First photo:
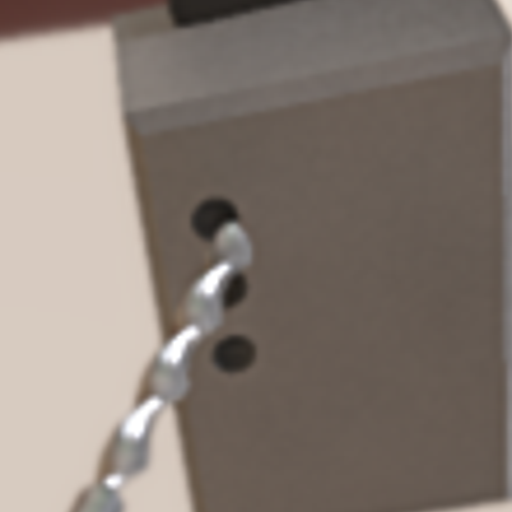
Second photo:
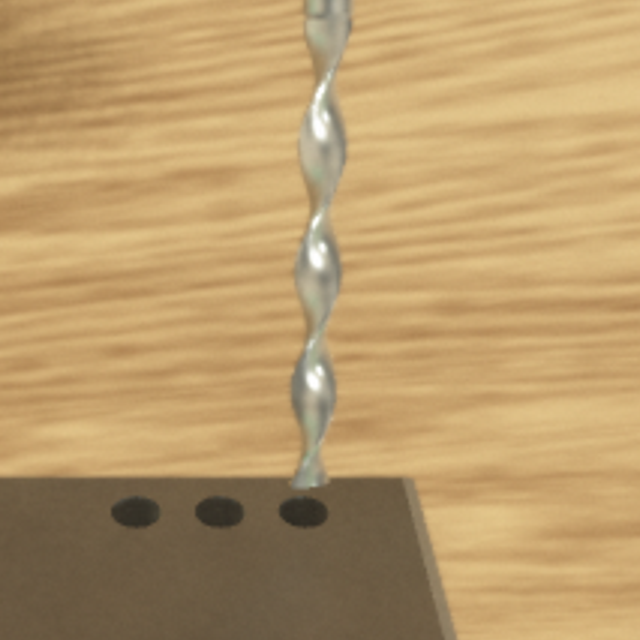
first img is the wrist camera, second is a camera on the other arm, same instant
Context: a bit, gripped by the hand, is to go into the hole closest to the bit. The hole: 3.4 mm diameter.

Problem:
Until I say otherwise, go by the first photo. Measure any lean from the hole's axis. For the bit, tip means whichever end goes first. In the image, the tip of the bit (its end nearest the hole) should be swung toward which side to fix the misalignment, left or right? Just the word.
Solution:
left
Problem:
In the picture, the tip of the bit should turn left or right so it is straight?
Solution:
left
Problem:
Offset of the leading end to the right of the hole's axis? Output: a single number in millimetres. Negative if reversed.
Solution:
1.3
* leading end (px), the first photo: (238, 240)
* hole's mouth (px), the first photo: (214, 219)
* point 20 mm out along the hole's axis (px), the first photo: (243, 378)
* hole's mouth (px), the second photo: (303, 511)
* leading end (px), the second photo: (309, 484)
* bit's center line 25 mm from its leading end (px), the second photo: (325, 79)
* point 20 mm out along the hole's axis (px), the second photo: (331, 244)
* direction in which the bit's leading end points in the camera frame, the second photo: [0.00, 0.96, 0.29]
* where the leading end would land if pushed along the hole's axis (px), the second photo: (305, 524)
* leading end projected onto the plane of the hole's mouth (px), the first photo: (233, 216)
